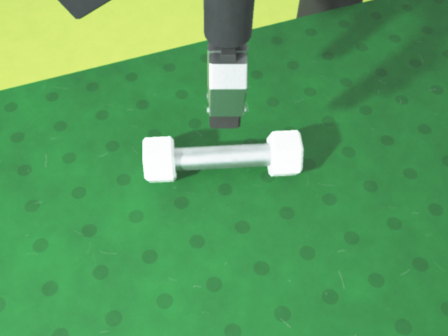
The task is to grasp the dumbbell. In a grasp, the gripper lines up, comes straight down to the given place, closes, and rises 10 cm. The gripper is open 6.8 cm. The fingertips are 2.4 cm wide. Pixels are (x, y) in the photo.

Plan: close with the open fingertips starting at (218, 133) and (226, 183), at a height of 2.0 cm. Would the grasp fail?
No
